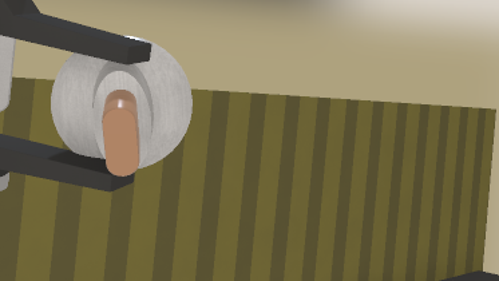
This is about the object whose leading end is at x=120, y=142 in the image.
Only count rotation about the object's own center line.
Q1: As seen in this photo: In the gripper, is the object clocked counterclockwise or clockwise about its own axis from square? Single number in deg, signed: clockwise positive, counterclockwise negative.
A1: -11
